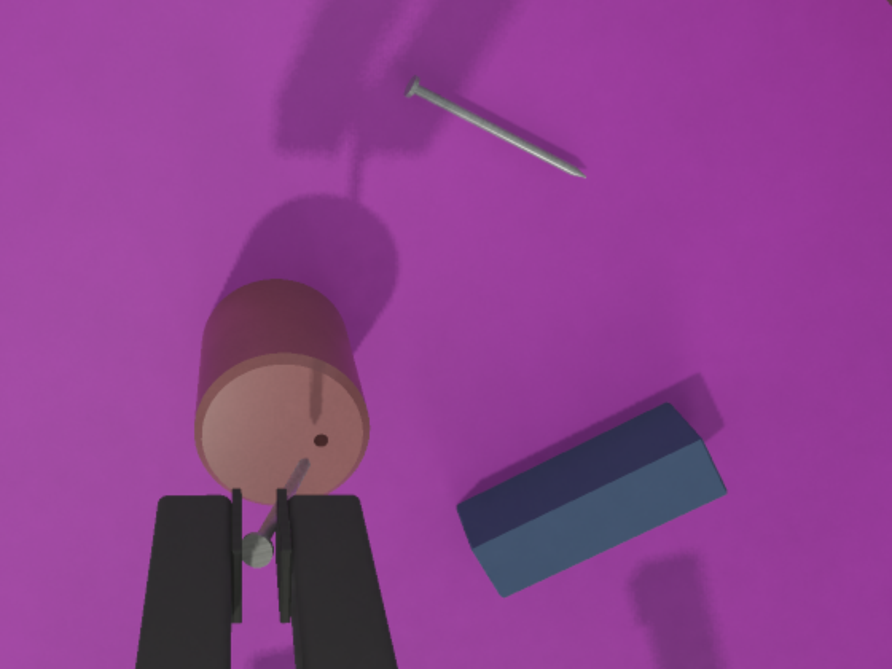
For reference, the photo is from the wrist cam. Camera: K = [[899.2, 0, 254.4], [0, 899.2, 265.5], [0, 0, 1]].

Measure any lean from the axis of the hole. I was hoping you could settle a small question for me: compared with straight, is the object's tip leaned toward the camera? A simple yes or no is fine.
No
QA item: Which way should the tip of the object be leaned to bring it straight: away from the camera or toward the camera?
The tip should be leaned 17.8° toward the camera.
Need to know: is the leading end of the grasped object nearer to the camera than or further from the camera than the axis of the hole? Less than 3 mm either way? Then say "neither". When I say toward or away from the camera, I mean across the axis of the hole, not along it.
neither
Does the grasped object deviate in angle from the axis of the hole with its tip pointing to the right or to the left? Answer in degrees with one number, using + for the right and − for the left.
+11.1
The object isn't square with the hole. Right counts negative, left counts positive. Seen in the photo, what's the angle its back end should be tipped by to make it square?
-11.1°
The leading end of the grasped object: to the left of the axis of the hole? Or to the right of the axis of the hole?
Left
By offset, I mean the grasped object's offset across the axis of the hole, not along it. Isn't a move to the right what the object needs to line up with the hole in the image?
Yes
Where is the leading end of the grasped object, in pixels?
(307, 458)
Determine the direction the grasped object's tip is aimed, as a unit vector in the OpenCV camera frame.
[0.22, -0.08, 0.97]
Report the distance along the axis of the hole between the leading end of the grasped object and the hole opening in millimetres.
6.8 mm
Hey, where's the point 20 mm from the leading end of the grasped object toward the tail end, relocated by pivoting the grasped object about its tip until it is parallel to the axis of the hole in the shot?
(315, 523)
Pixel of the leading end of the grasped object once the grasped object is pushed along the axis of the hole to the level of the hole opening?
(304, 439)
